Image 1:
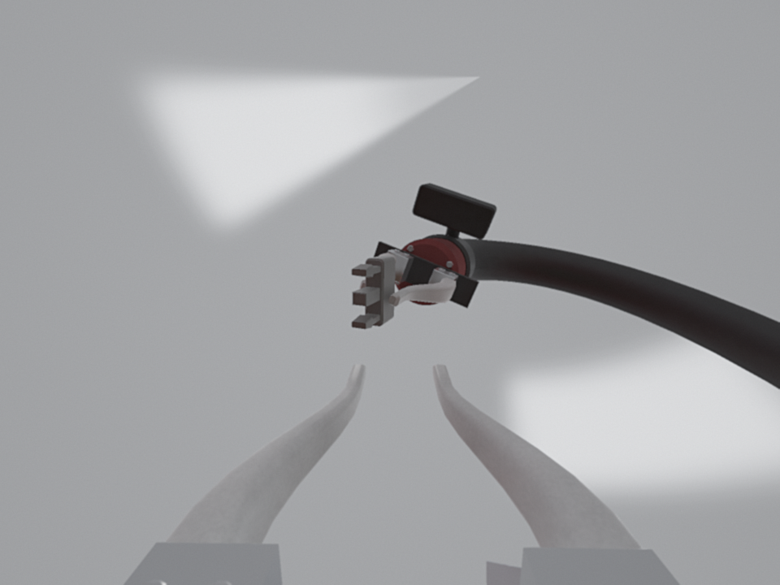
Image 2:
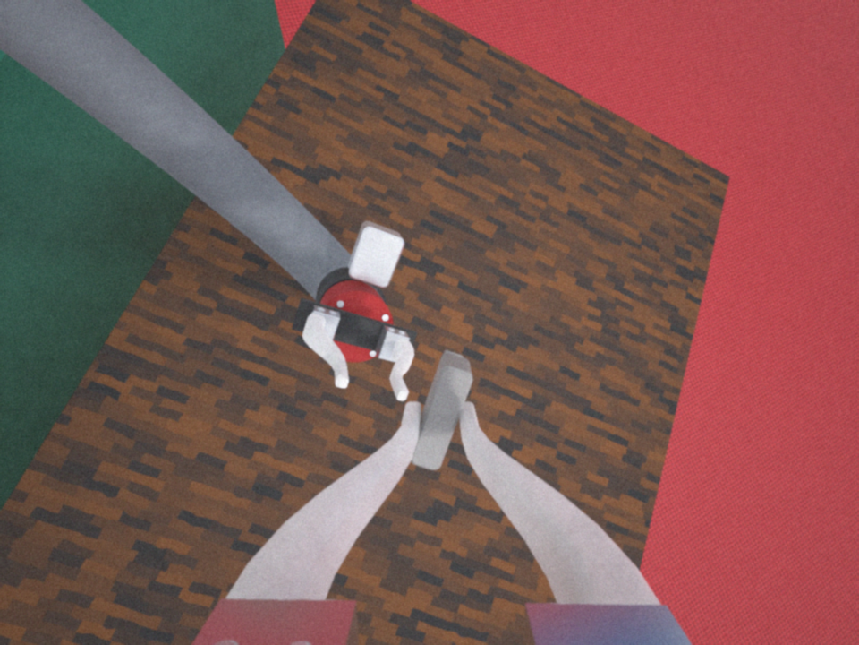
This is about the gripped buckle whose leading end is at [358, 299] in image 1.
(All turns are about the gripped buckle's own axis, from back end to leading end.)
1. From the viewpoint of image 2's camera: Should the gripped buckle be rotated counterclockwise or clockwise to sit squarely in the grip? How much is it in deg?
19° counterclockwise
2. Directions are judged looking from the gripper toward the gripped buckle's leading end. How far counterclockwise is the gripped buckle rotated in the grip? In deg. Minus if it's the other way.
-19
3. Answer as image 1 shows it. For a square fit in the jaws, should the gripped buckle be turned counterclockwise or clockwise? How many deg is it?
19° clockwise
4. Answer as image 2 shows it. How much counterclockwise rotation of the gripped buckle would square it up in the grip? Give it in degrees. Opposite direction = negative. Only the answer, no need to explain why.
19
